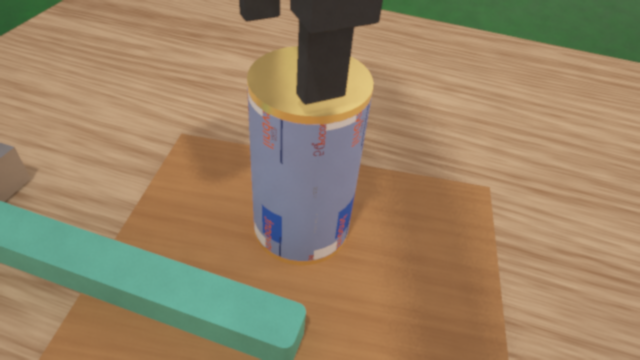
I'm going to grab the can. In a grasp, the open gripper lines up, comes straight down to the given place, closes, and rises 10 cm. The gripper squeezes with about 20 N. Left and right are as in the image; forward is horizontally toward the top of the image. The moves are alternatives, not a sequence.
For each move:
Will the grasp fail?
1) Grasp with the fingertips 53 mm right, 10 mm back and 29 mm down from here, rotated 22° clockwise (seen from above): Yes
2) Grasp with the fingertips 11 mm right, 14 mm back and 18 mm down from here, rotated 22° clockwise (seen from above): No
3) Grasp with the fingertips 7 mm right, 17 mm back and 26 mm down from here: No
